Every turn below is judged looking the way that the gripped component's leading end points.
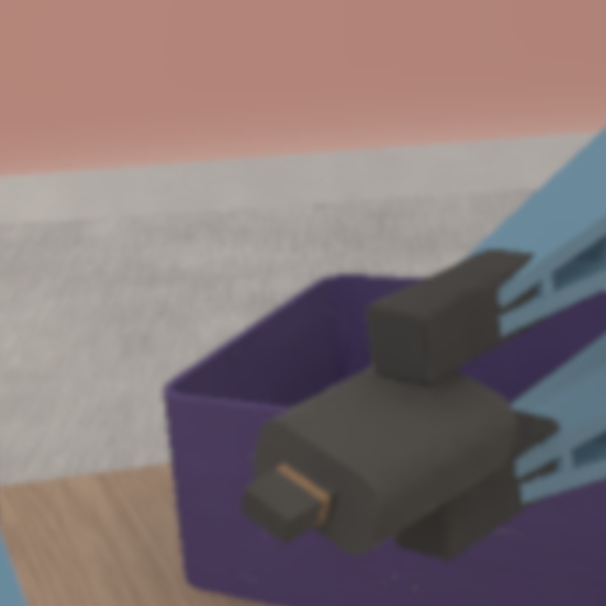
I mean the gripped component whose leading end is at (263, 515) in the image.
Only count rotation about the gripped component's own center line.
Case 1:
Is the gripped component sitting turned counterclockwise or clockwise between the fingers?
counterclockwise
